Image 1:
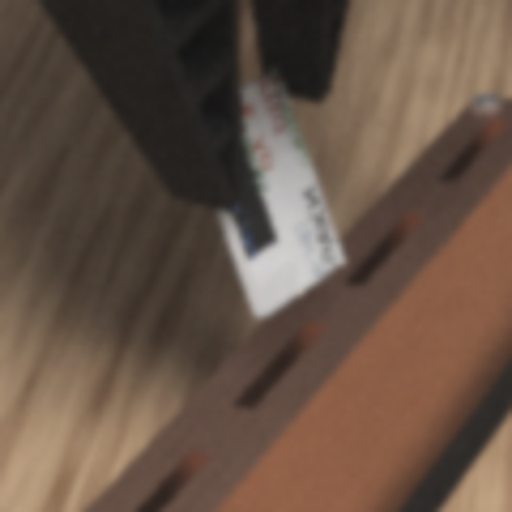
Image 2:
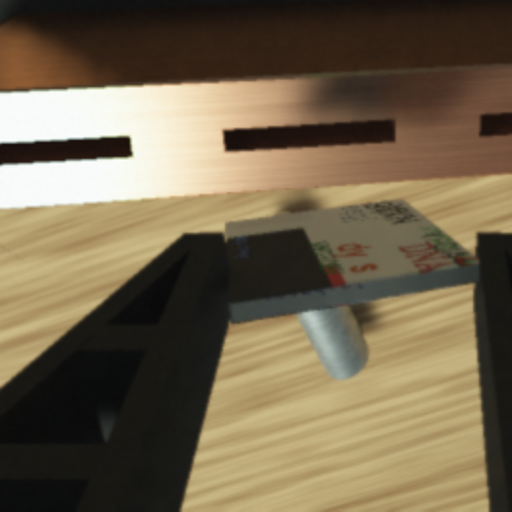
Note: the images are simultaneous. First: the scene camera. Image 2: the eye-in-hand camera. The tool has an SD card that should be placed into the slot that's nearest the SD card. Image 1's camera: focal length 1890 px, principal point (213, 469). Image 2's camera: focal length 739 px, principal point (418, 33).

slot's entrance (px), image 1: (280, 364)
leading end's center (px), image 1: (301, 289)
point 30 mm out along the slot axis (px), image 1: (256, 196)
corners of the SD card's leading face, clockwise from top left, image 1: (256, 318), (333, 265), (344, 262), (267, 316)
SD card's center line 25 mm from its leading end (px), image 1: (247, 135)
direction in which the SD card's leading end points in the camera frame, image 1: [0.34, 0.90, 0.26]
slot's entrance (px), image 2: (310, 135)
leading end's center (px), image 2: (316, 217)
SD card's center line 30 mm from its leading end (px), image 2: (358, 285)
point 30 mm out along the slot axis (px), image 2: (305, 255)
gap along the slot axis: 1.4 cm
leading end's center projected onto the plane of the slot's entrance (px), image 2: (317, 166)
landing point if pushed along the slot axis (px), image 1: (312, 367)
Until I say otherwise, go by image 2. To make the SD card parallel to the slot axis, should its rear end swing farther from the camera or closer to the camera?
farther
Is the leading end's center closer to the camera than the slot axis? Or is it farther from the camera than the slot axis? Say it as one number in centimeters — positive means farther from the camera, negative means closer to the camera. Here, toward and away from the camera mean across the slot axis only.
0.5
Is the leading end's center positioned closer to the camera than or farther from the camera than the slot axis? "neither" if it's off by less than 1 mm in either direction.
farther
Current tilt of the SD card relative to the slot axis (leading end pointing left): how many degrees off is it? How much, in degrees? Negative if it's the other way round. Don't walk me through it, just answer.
7.7
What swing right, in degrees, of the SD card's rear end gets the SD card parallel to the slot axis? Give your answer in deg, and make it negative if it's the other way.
-7.7
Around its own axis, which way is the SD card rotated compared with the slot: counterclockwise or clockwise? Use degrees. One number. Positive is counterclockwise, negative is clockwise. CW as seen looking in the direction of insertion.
0.0
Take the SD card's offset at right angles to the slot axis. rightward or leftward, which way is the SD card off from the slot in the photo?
rightward
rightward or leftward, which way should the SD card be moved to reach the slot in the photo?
leftward
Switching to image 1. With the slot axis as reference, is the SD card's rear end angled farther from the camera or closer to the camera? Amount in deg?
farther, 18.4°
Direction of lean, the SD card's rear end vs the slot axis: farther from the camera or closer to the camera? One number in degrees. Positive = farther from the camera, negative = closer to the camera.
18.4
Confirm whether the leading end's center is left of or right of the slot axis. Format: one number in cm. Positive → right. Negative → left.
0.5
